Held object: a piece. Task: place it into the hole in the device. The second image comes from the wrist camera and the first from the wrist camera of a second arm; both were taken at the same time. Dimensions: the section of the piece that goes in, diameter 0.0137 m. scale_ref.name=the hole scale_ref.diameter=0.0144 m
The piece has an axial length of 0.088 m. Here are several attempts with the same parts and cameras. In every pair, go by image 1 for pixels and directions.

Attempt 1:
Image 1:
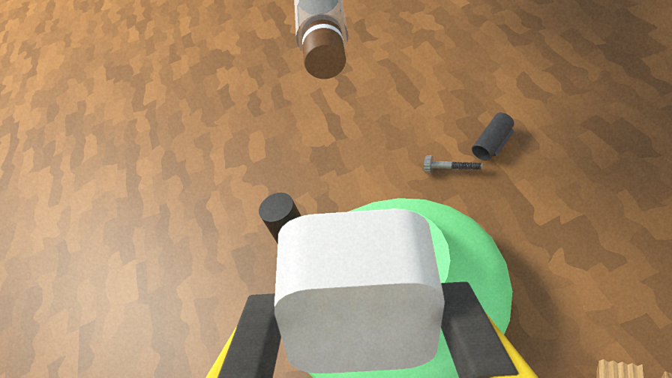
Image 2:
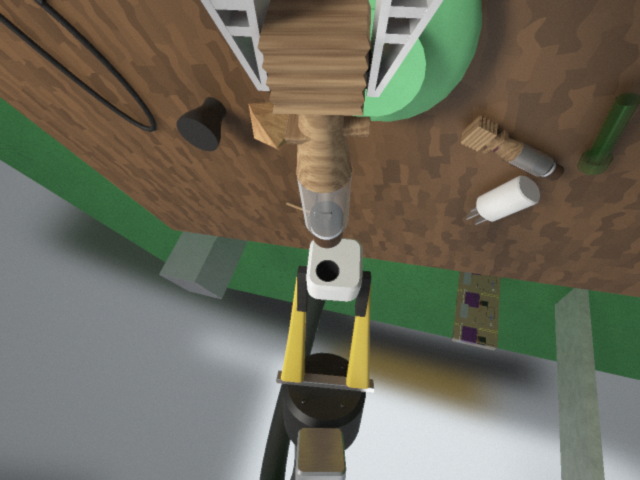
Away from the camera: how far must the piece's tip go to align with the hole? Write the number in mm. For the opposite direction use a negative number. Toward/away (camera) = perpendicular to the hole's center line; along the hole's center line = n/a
10.4
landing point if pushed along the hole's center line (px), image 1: (329, 213)

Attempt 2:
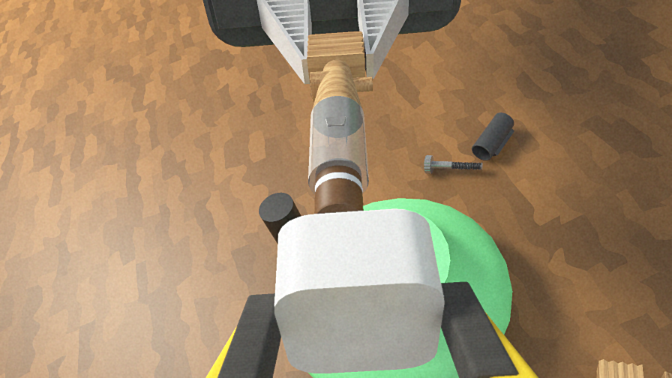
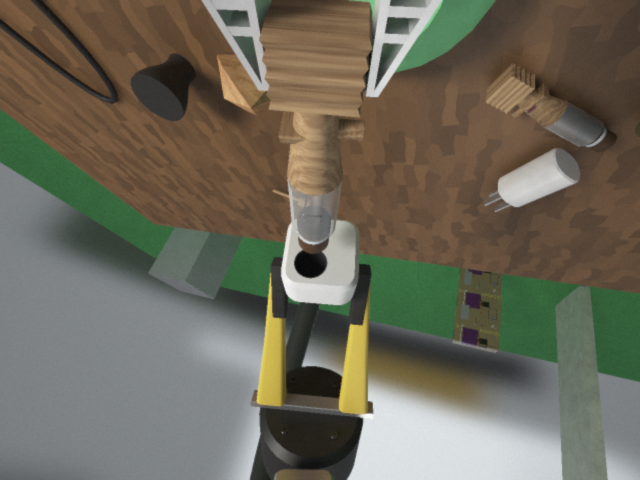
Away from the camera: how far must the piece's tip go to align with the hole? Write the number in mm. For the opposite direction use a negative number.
-5.6
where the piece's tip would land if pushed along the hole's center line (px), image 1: (340, 253)

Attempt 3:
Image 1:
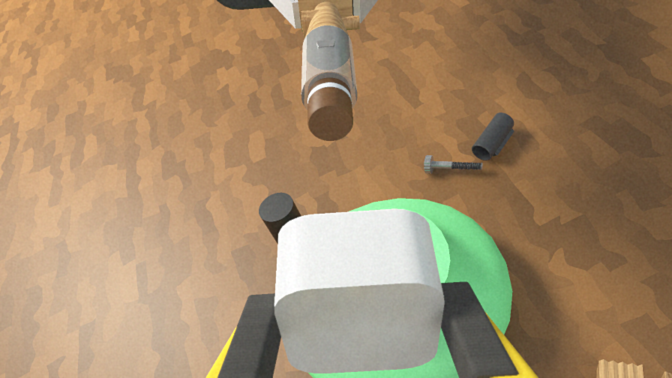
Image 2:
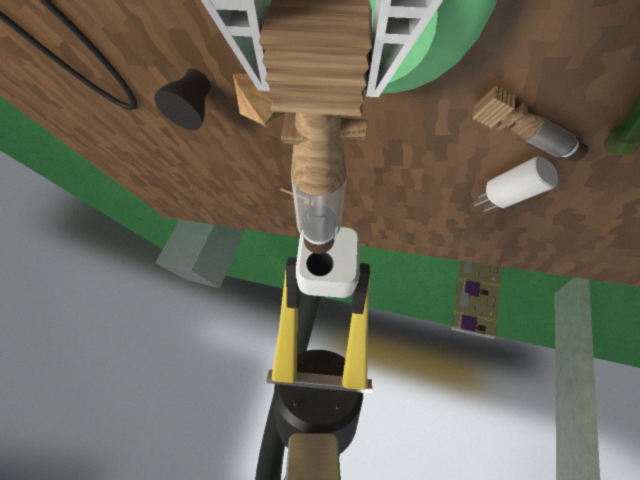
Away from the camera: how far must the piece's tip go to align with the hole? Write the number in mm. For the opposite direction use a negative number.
5.3
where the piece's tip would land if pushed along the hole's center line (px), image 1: (334, 227)

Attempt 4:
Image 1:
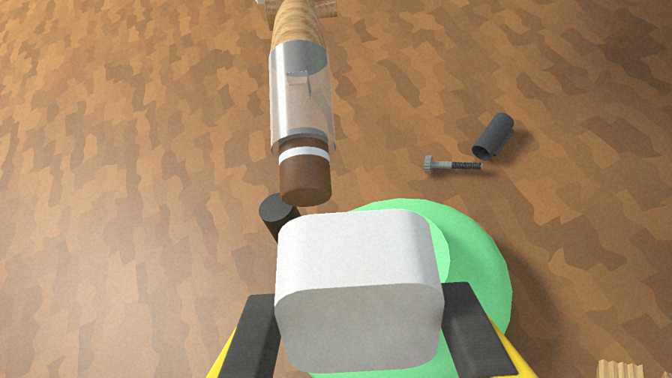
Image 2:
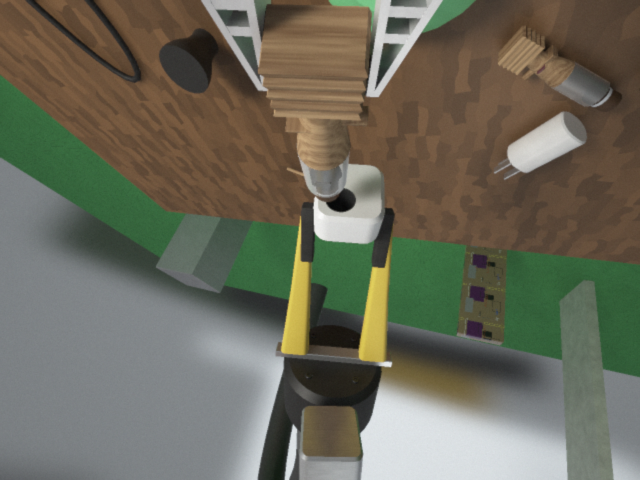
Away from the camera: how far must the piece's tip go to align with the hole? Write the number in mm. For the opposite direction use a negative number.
2.7
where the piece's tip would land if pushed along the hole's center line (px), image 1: (305, 234)

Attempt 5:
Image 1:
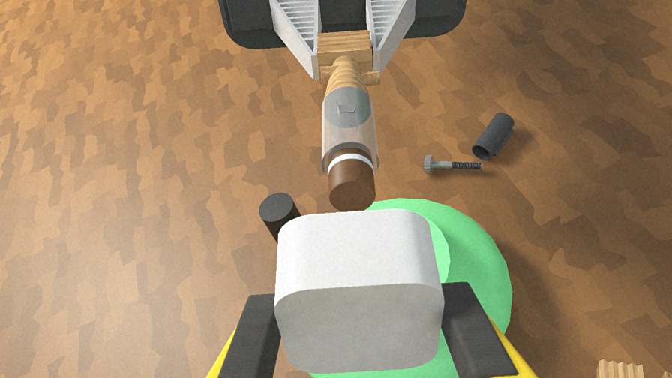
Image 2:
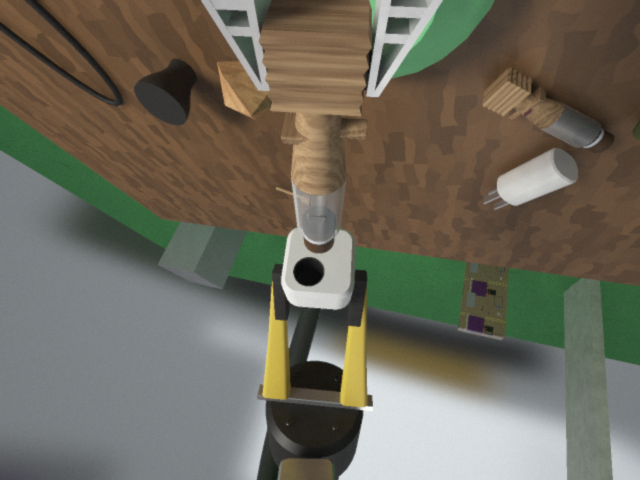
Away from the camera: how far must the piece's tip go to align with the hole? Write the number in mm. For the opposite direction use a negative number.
-7.1
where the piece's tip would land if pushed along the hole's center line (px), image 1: (356, 256)

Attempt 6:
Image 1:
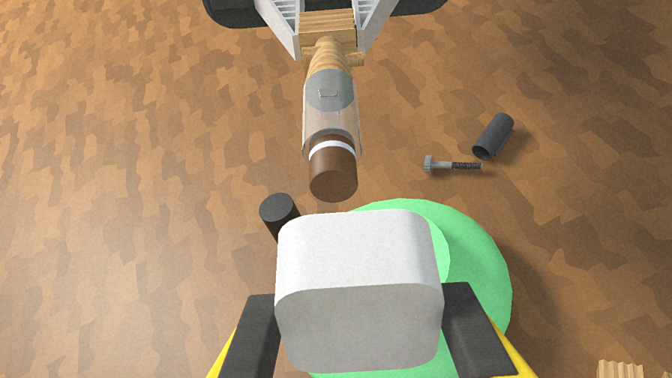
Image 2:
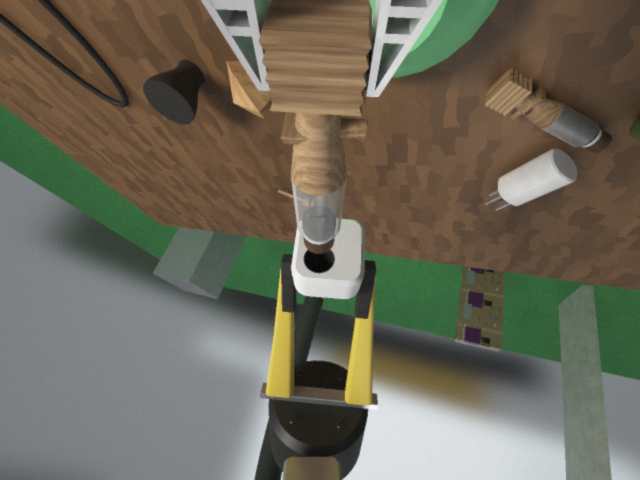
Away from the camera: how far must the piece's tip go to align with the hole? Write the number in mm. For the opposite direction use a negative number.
0.0
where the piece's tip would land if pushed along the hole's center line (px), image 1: (335, 240)
